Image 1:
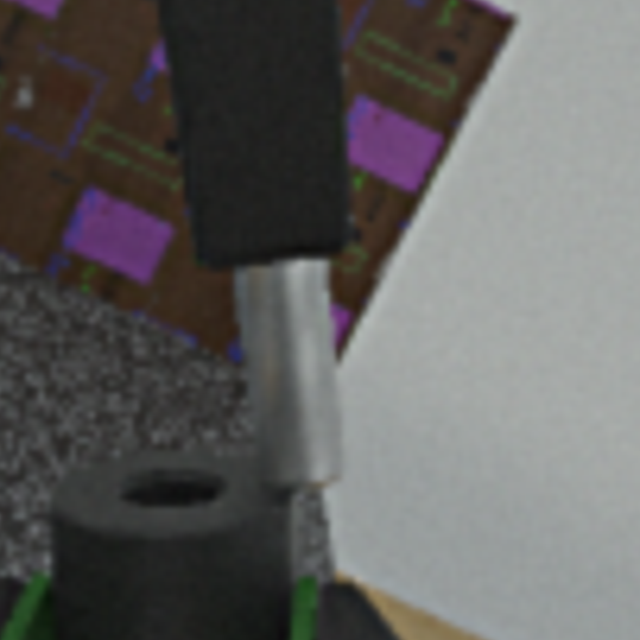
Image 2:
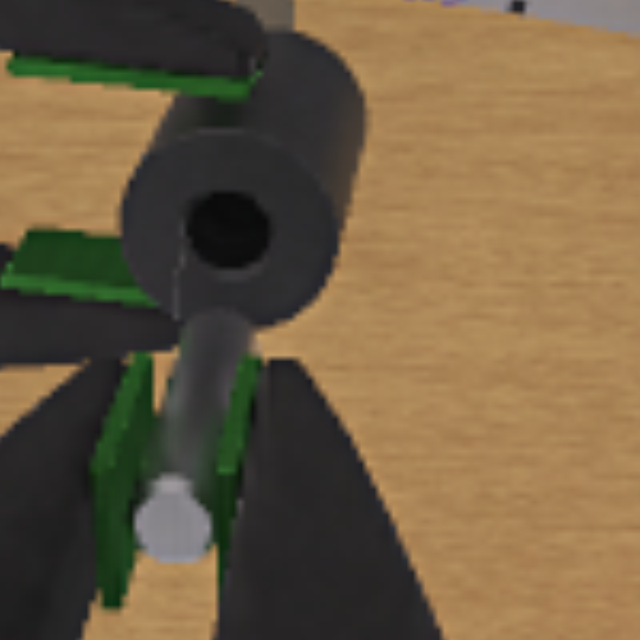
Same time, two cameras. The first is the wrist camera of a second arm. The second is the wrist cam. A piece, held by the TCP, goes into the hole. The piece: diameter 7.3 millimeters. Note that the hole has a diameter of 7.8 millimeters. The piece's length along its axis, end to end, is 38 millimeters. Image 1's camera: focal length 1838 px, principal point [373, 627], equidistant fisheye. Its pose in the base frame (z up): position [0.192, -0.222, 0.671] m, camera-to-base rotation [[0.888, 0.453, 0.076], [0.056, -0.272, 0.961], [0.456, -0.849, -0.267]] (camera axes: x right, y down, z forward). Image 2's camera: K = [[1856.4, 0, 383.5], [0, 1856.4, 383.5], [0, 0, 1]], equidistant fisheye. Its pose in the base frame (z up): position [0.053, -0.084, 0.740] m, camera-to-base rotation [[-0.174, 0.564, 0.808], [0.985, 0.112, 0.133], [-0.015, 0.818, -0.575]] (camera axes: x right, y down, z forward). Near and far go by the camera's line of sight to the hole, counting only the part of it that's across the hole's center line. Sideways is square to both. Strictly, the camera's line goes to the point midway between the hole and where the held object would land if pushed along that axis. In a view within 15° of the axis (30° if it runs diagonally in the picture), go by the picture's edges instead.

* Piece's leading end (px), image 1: [303, 481]
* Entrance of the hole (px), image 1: [171, 487]
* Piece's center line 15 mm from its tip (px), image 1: [282, 301]
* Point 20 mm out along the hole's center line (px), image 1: [165, 246]
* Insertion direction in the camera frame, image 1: [-0.01, 0.91, 0.40]
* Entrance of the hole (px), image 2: [227, 234]
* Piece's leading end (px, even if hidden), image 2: [220, 342]
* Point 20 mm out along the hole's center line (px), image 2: [189, 332]
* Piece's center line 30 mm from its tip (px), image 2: [184, 478]
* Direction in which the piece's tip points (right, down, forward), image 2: [0.01, -0.38, 0.93]
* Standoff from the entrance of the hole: 0.5 mm
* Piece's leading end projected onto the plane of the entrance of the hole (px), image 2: [221, 339]
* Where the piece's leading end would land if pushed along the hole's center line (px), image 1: [303, 487]
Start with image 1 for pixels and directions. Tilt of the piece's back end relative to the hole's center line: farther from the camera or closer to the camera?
Farther
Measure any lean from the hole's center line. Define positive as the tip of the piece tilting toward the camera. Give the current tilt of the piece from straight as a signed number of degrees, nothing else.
3
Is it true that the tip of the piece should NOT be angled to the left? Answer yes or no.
no
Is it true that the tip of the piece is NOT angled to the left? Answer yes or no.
yes
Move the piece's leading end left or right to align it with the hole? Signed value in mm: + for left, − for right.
+10.7
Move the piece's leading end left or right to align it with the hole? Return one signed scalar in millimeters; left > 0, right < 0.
+10.7
